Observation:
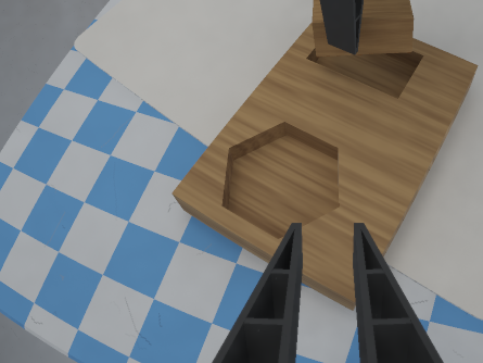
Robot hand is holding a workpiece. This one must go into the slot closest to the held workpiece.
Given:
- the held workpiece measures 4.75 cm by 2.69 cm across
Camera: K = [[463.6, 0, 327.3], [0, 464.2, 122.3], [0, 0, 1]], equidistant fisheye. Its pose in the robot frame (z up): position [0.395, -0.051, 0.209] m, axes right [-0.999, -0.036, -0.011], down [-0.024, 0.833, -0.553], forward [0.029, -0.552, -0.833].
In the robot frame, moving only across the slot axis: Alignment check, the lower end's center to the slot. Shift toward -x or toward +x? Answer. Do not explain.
-x

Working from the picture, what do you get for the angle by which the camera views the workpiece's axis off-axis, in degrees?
51°

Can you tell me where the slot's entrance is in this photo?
(365, 56)

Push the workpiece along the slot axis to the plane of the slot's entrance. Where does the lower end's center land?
(361, 59)

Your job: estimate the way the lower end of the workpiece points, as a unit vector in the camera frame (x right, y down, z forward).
[0.08, 0.65, 0.75]

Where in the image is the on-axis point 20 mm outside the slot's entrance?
(367, 31)

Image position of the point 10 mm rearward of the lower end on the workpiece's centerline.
(362, 23)

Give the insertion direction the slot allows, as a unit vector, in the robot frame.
[0.00, 0.00, -1.00]

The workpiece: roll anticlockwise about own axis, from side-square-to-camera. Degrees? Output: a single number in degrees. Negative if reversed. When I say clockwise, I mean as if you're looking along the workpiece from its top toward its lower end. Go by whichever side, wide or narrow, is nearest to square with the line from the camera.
1

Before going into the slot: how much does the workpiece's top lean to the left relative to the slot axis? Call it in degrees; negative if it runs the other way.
5

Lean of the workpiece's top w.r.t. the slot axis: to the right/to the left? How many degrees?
left, 5°

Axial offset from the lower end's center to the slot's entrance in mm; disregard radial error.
17 mm

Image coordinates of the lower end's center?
(363, 38)

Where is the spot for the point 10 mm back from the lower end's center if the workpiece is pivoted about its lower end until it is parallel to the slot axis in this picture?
(364, 24)

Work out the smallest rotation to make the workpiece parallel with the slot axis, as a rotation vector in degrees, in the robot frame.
[-7, -4, 0]

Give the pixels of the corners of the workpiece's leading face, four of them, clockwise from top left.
(319, 26), (404, 22), (410, 52), (318, 56)

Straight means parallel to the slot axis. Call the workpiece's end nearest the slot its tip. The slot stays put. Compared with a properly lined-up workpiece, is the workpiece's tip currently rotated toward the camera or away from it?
The tip is rotated 7° toward the camera.

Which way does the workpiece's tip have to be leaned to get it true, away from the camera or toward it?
Away

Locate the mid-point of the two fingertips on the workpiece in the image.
(362, 22)

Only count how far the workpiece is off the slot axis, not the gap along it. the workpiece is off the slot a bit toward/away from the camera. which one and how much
toward, 2 mm

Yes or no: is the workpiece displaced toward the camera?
Yes

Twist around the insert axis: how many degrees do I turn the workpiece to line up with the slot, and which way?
30°, clockwise

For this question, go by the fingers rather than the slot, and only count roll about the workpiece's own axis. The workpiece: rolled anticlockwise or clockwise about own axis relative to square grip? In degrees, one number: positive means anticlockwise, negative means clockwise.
30
